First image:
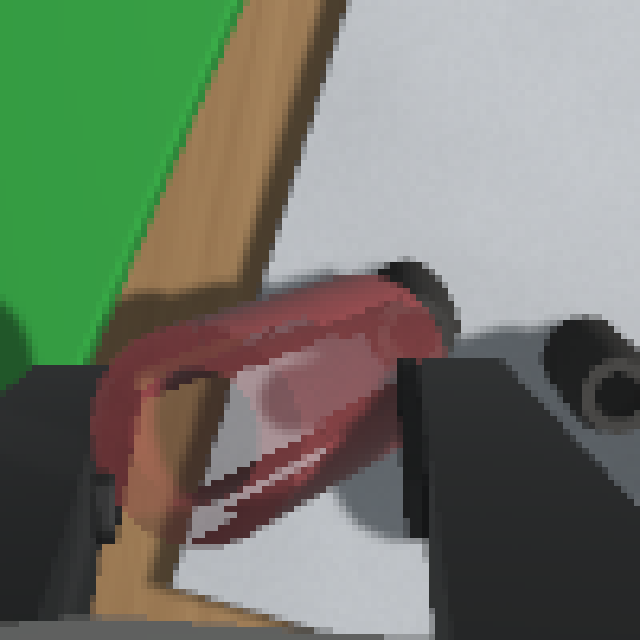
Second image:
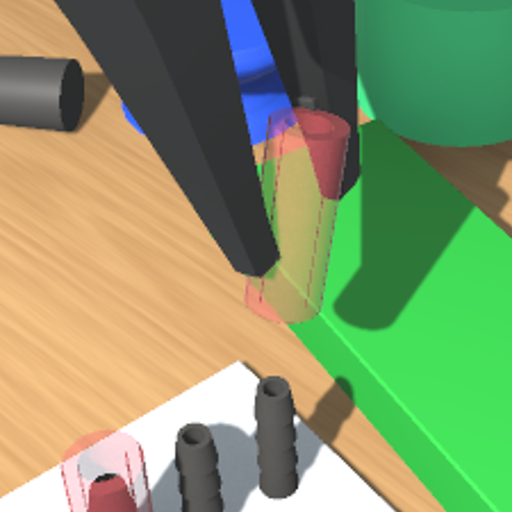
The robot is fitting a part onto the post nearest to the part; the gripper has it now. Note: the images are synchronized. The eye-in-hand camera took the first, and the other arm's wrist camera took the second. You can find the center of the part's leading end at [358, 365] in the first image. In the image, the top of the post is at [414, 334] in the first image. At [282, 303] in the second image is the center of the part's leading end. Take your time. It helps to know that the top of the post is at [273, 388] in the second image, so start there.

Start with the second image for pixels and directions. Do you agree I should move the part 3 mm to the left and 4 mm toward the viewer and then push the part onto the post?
Not yet. Tilt the part's rear end 9.8° to the left and 13.6° toward the viewer, pivoting on its leading end. Then make that move, and guide it straight on.
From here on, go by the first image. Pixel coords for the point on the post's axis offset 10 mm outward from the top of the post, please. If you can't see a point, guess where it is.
[418, 348]
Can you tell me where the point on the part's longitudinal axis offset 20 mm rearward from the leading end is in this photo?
[274, 401]
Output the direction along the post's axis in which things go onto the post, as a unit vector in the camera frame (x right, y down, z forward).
[-0.02, -0.10, 1.00]
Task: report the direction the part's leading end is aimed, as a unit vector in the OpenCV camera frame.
[0.27, -0.10, 0.96]
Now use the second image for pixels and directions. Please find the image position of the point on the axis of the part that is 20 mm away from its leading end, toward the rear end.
[297, 205]
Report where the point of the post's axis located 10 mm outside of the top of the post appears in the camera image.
[270, 351]
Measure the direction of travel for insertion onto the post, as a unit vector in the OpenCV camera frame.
[-0.02, 0.77, 0.64]
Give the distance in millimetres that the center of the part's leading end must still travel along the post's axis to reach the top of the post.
18 mm
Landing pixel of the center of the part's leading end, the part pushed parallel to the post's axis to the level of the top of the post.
[286, 371]
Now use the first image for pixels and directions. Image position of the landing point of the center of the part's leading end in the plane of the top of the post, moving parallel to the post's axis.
[356, 339]
